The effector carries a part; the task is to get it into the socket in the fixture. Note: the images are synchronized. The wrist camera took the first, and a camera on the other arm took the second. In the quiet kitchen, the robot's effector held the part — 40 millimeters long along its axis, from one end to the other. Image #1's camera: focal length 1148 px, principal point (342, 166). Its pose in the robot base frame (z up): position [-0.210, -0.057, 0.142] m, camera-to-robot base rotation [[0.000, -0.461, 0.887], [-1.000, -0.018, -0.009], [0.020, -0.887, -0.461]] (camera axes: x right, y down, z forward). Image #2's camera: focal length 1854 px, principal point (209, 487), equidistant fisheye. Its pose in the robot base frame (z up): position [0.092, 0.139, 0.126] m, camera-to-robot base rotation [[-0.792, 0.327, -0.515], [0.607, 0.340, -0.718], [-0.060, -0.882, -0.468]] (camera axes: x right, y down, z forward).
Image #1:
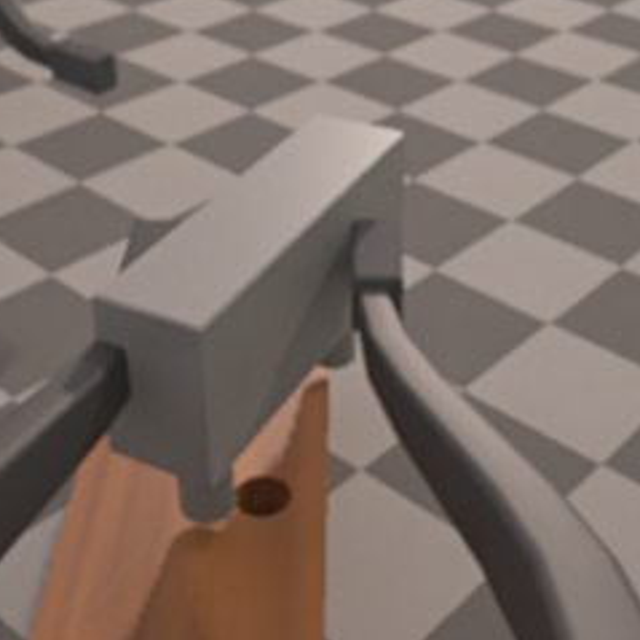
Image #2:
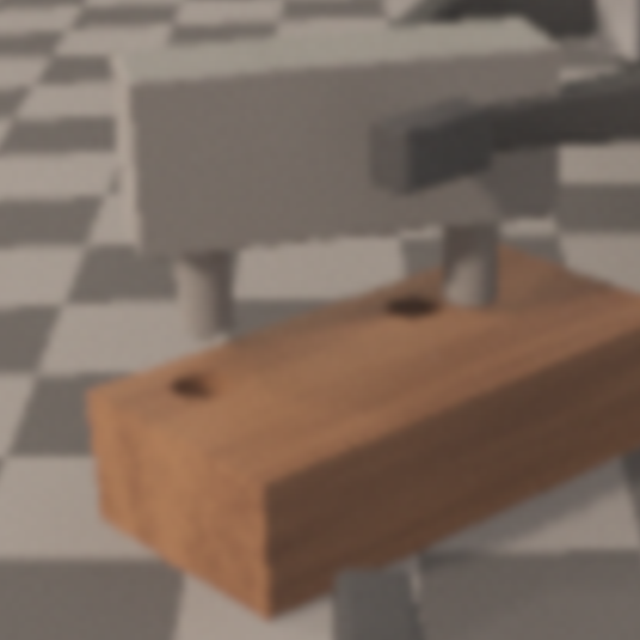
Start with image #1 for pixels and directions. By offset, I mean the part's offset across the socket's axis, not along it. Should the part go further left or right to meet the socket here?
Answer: left

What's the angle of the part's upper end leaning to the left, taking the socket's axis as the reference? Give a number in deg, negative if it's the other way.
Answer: 1

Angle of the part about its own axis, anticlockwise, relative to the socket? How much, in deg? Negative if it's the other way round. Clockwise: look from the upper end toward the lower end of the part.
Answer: -27

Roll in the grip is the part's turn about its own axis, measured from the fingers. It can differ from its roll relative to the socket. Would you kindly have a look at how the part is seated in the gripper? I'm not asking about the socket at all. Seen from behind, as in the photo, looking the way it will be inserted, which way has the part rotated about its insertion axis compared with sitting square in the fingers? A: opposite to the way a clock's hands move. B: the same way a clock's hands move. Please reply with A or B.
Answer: B

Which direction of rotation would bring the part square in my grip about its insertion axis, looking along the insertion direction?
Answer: Counterclockwise

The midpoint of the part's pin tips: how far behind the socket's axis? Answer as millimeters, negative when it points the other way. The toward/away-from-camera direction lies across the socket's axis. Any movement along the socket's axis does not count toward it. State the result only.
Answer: -7

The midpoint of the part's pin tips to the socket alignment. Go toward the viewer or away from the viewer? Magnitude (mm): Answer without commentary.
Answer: away, 7 mm

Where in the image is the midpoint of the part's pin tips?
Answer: (275, 425)

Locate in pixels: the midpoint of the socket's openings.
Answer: (269, 409)

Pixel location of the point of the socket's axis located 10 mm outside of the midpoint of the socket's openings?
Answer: (269, 360)

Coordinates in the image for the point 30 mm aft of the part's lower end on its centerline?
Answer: (270, 263)

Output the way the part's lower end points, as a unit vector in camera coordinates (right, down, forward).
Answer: [0.00, 0.89, 0.46]

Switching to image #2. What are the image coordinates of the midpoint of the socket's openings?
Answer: (311, 344)

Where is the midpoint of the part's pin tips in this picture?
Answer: (341, 312)

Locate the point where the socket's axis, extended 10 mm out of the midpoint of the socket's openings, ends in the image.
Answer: (309, 280)

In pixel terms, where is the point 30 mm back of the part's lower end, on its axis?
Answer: (337, 115)

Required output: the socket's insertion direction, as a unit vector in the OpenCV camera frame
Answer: [0.06, 0.88, 0.47]

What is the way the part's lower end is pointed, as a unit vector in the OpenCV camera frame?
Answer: [0.05, 0.88, 0.48]

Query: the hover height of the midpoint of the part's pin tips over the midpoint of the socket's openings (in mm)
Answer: 3 mm

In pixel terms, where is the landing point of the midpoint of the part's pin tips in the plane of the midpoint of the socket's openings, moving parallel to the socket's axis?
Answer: (342, 328)

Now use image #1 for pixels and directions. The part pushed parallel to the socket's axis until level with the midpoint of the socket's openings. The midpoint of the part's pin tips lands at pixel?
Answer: (275, 438)

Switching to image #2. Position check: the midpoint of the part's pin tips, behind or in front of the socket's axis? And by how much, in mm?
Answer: behind, 5 mm

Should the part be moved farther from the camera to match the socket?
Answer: No

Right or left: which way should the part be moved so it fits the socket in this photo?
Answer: left

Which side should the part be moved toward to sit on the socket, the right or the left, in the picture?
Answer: left
